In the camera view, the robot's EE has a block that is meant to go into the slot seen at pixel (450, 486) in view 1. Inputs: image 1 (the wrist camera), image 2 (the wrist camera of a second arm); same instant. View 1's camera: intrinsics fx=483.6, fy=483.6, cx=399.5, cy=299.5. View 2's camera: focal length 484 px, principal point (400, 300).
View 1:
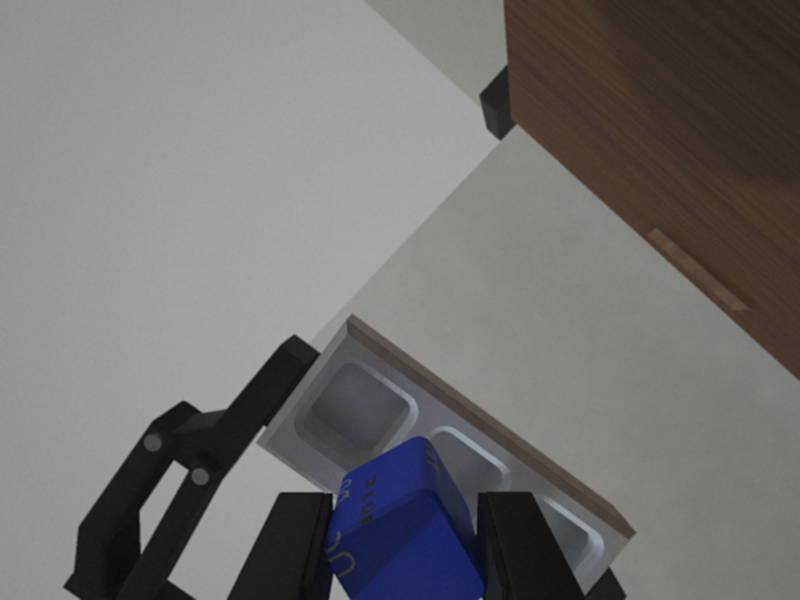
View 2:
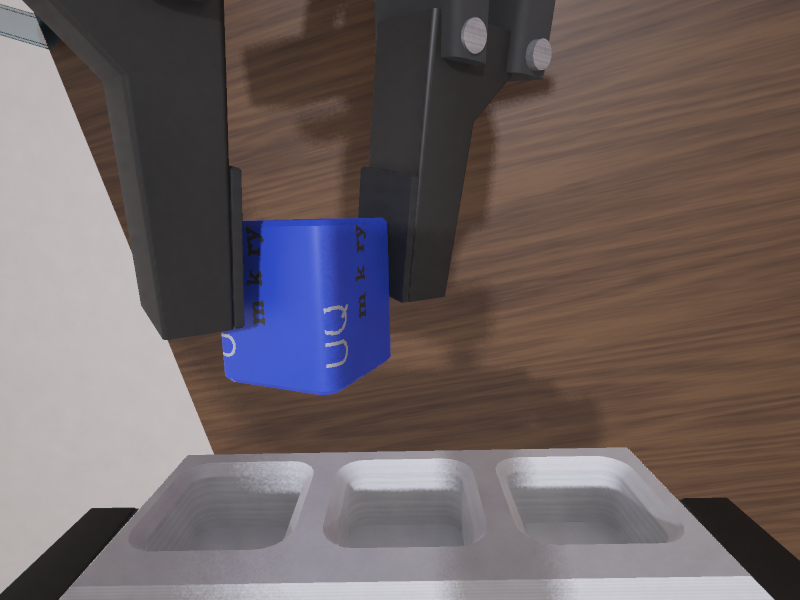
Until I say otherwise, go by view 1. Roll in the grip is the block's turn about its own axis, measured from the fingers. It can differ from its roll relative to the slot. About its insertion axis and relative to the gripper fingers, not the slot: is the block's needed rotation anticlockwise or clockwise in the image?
clockwise

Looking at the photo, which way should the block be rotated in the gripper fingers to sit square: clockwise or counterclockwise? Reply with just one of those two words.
clockwise

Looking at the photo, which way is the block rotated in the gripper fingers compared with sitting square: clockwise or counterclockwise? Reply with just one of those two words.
counterclockwise

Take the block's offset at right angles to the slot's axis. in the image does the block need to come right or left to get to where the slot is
right

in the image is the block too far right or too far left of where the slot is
too far left

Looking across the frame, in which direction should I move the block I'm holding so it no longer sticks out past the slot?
To the right.

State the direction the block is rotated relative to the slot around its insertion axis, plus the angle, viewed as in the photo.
clockwise, 24°

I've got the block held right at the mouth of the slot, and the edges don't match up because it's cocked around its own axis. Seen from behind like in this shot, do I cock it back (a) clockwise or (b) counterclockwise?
b

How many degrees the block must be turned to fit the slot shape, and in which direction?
24° counterclockwise

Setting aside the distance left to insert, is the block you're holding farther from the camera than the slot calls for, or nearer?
Nearer
